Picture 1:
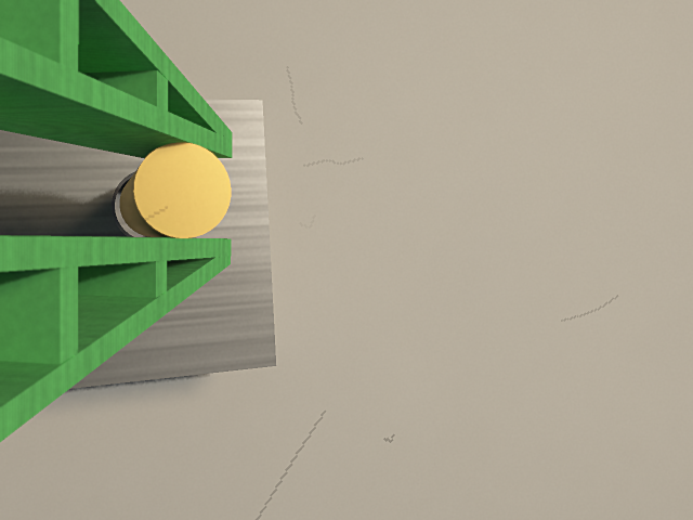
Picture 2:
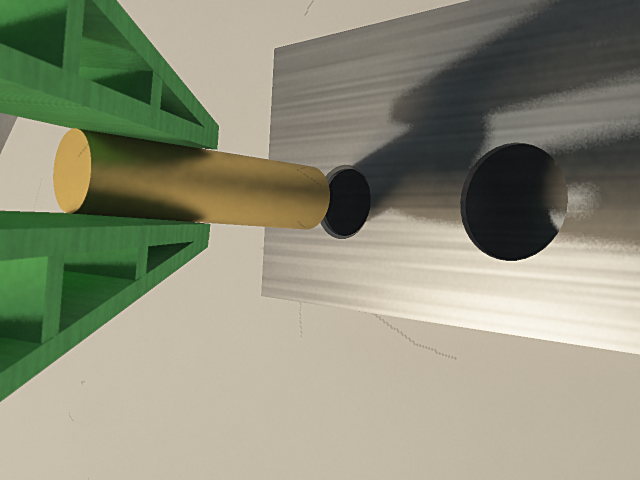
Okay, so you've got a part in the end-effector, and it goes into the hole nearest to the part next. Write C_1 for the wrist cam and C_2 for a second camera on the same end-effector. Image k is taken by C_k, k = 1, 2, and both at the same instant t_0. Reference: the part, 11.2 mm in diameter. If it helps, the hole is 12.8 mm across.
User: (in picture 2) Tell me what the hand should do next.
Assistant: It's lined up and straight, so slide it straight in.
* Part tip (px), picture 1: [153, 204]
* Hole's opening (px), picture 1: [150, 206]
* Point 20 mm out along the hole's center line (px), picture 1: [160, 202]
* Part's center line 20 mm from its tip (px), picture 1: [164, 199]
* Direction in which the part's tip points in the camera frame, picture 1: [-0.33, -0.04, 0.94]
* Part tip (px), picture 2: [307, 197]
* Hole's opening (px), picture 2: [342, 201]
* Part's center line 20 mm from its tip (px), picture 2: [214, 187]
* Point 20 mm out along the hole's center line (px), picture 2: [260, 192]
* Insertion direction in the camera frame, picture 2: [0.71, 0.03, 0.71]
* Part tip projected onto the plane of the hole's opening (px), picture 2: [344, 202]
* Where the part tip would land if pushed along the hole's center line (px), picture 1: [149, 206]
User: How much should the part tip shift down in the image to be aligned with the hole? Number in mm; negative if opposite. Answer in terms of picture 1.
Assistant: 0
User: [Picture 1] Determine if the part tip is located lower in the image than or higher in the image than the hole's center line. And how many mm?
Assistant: 0 mm
